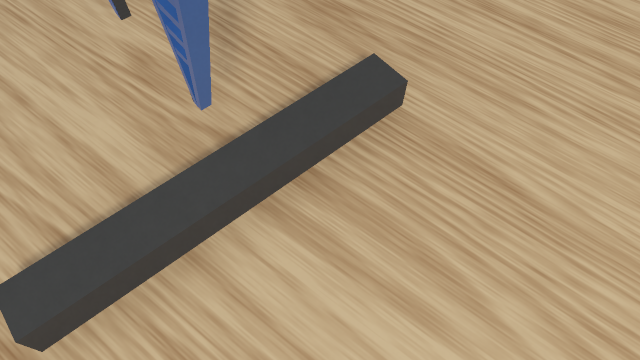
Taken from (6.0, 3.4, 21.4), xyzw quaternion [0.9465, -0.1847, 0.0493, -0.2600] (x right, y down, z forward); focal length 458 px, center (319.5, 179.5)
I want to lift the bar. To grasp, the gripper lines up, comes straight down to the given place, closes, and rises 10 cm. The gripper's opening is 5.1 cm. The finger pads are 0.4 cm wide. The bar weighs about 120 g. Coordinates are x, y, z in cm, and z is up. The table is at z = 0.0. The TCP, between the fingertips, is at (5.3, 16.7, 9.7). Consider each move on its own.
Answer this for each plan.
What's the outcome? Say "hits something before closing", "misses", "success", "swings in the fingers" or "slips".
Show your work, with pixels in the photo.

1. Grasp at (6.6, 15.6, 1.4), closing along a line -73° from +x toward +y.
Open fingertips: (213, 152) and (270, 220)
Their height above the table: 1.4 cm
Way in: clear.
The fingers overlap it by 0.7 cm from their tips.
Width at the pads: 2.7 cm
Once gripped, the pads press on it head-on.
Weight: about 120 g
Center of mass: (230, 182), 0.2 cm horizontally from the middle of where it's gripped
The pads can hold that.
Answer: success

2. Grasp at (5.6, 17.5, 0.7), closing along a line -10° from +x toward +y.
Open fingertips: (166, 177) and (262, 160)
Their height above the table: 0.7 cm
Way in: a finger hits the bar at (260, 143).
Answer: hits something before closing

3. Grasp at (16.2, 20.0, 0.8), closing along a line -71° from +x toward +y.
Open fingertips: (345, 56) and (405, 103)
Their height above the table: 0.8 cm
Way in: clear.
The fingers overlap it by 1.3 cm from their tips.
Width at the pads: 2.7 cm
Once gripped, the pads press on it head-on.
Weight: about 120 g
Center of mass: (230, 182), 10.8 cm horizontally from the middle of where it's gripped
The pads can hold that.
Answer: success
